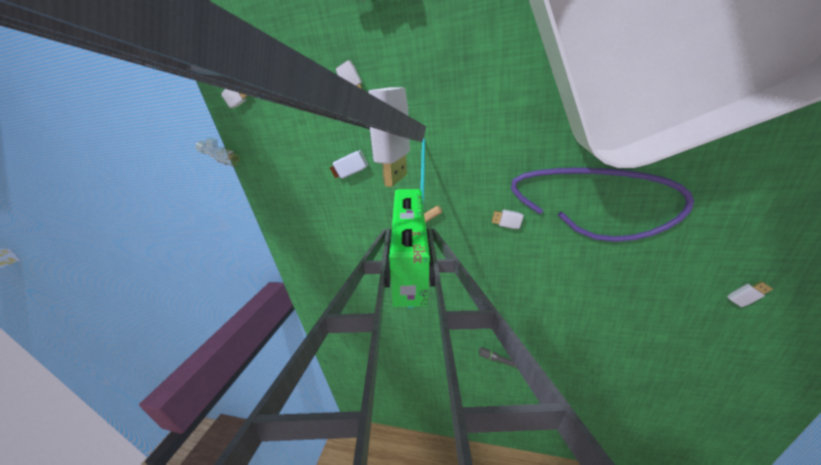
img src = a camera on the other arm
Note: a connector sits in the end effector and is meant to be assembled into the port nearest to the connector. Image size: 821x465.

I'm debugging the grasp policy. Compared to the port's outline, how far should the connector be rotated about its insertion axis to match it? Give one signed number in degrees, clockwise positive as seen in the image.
-22°

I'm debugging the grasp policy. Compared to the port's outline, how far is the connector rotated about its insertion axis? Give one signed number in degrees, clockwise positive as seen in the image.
22°

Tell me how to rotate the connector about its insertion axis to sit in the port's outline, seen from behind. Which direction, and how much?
Counterclockwise, 22 degrees

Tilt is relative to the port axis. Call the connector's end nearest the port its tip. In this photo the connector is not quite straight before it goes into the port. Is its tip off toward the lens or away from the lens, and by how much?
Toward the lens, 2°

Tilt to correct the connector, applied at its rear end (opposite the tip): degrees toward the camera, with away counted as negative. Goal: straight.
2°

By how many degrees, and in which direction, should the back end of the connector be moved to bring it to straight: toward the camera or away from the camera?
2°, toward the camera

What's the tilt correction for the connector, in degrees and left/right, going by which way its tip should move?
2° left

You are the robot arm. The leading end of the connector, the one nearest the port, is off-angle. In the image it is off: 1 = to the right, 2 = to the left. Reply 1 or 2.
1

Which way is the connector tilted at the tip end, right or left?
Right

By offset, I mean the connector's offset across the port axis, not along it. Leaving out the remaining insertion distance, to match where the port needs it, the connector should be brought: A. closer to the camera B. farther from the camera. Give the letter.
B

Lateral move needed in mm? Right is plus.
4 mm
